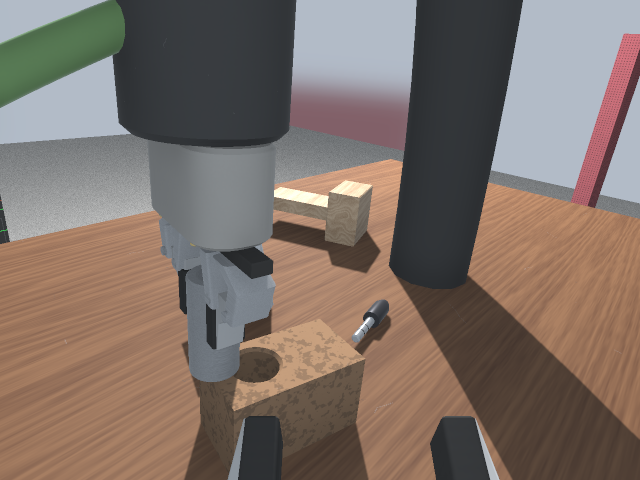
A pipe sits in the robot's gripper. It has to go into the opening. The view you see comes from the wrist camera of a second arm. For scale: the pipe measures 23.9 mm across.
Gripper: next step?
Shift the pipe 20 mm to the right and 2 mm away from the viewer. Then guide it straight in.
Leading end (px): (214, 365)
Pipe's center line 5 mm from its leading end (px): (214, 357)
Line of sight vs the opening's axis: 51.4°
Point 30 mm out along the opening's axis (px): (257, 312)
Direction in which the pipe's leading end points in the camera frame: [-0.08, 0.92, 0.39]
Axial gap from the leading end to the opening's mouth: 2 mm
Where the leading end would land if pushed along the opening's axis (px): (214, 368)
